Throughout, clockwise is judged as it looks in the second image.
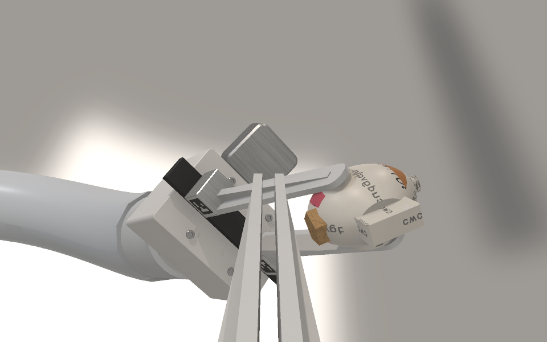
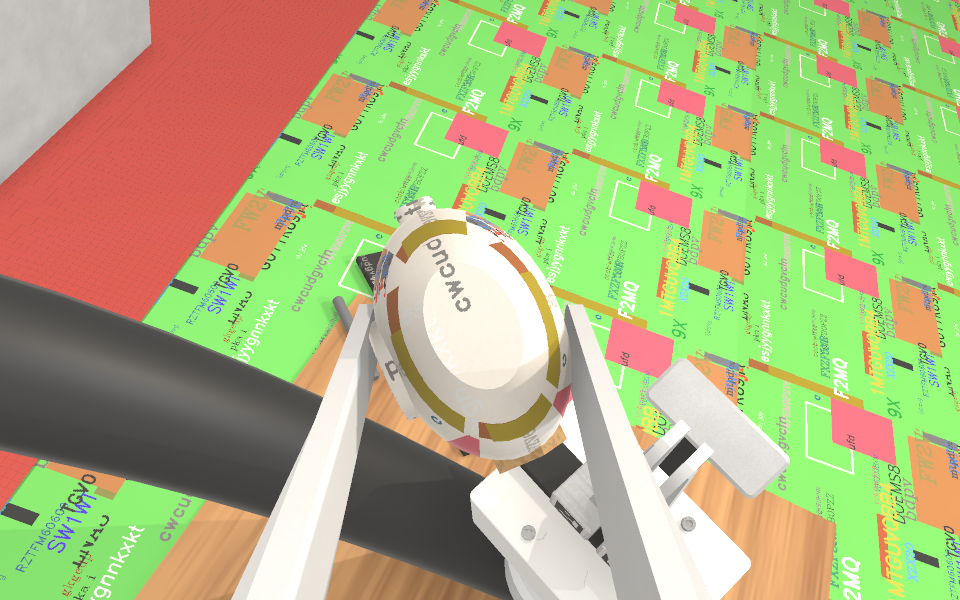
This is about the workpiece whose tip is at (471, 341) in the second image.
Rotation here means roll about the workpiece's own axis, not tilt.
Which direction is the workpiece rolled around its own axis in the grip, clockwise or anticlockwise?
Anticlockwise
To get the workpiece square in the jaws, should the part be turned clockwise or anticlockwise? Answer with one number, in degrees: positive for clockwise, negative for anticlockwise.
25
